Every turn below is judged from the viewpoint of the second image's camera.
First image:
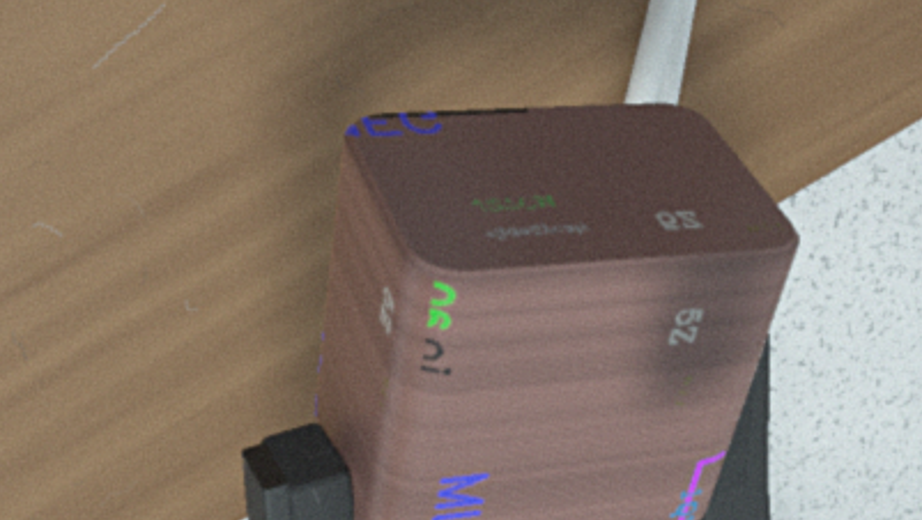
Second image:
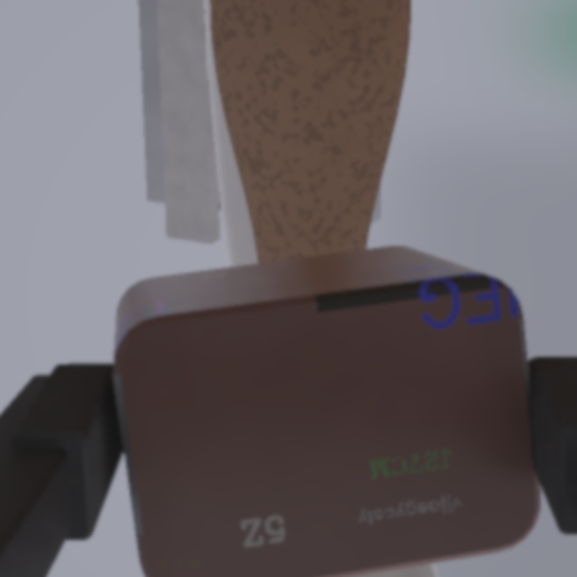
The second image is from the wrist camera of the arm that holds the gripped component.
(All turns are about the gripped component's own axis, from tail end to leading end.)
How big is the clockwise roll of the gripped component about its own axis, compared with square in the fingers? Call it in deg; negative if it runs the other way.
-6
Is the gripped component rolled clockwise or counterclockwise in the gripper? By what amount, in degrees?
Counterclockwise, 6 deg
